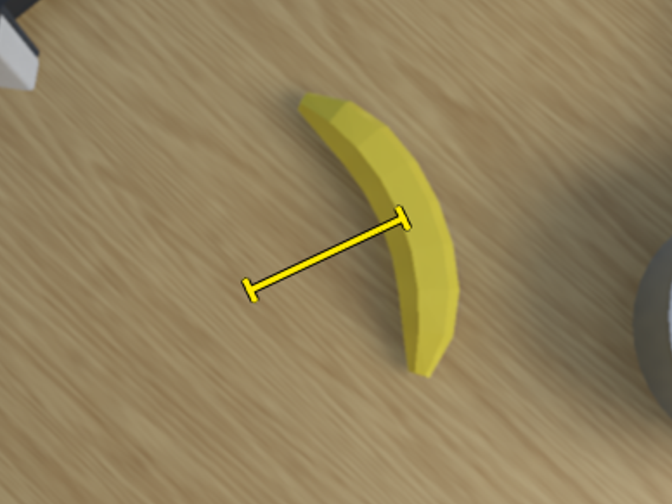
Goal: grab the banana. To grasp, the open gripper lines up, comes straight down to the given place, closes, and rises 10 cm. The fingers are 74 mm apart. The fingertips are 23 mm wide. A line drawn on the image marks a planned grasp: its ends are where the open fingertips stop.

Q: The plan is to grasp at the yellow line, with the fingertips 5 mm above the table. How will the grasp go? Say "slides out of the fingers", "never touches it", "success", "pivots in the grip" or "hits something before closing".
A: hits something before closing
